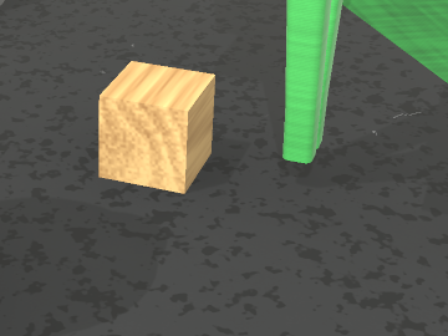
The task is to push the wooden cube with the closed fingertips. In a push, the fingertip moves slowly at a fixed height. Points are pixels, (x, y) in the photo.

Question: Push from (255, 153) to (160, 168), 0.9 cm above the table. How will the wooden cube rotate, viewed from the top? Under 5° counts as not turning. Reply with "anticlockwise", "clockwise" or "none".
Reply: clockwise
